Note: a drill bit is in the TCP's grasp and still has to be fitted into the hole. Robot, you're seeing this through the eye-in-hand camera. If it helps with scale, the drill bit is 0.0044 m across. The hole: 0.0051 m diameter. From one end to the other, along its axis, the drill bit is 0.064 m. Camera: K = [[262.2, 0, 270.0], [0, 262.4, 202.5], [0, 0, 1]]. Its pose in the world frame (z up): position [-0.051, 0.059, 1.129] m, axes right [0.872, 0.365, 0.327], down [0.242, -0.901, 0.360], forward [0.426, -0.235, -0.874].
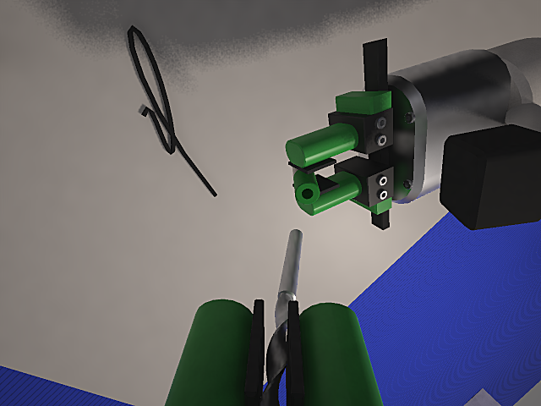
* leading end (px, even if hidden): (296, 234)
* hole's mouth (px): (307, 193)
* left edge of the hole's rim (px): (301, 194)
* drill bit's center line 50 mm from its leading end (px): (271, 395)
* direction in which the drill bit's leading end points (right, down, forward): [0.17, -0.43, 0.89]
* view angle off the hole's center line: 27 degrees
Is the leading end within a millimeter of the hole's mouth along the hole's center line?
no
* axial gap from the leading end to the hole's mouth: 29.9 mm
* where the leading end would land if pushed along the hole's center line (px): (292, 194)
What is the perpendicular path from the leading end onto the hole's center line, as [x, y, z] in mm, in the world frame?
[5.4, 2.4, 2.3]
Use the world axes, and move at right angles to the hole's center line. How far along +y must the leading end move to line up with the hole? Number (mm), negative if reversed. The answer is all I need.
2.4
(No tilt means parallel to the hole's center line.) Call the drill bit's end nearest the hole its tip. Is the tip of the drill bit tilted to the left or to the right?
The tip is tilted to the right.
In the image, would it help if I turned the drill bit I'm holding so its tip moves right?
No
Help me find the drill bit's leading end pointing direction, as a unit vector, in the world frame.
[0.42, 0.24, -0.88]
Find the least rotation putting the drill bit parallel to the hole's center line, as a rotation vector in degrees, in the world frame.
[-1, 8, 2]
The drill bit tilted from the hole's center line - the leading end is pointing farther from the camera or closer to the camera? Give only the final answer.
farther
